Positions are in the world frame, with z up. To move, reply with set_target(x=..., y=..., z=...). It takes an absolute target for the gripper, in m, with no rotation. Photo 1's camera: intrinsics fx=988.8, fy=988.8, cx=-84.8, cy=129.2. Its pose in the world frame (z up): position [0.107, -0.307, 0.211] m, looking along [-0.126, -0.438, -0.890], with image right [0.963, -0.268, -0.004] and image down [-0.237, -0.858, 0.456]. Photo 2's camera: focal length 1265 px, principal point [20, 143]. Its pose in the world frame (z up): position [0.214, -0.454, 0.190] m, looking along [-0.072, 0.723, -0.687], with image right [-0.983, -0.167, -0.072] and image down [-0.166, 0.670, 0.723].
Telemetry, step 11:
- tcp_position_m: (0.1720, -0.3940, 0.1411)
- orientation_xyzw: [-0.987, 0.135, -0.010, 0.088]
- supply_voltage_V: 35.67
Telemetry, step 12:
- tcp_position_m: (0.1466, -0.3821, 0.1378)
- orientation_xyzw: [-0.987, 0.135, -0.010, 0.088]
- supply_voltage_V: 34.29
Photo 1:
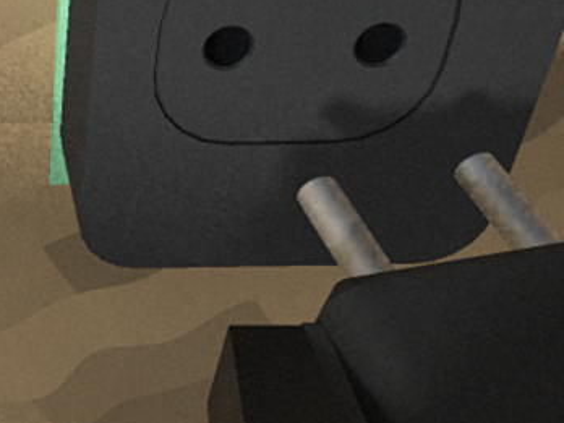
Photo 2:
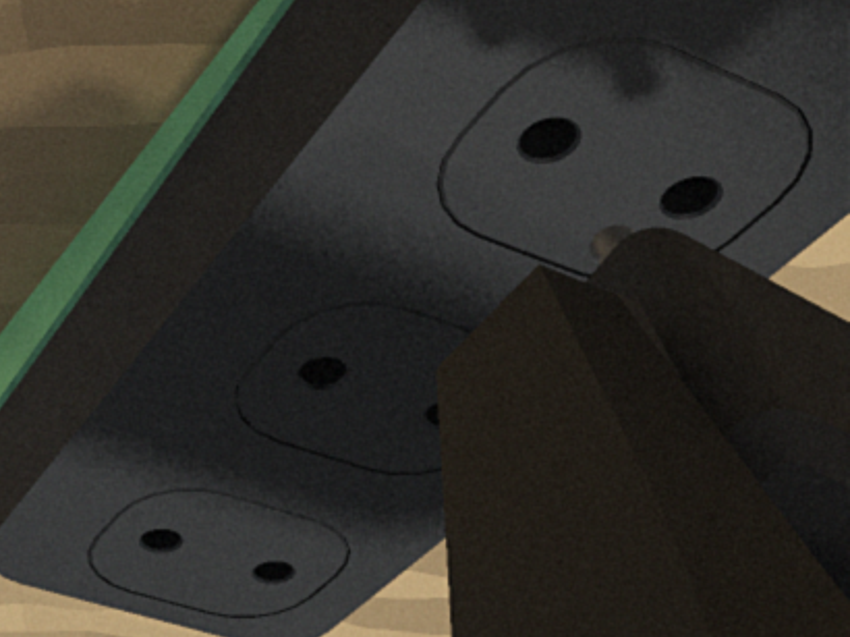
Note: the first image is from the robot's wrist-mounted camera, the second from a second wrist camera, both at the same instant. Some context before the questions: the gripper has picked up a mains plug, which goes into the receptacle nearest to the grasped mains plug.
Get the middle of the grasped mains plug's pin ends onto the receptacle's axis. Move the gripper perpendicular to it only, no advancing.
set_target(x=0.1443, y=-0.3773, z=0.1382)
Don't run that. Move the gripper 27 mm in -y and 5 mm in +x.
set_target(x=0.1516, y=-0.4091, z=0.1378)
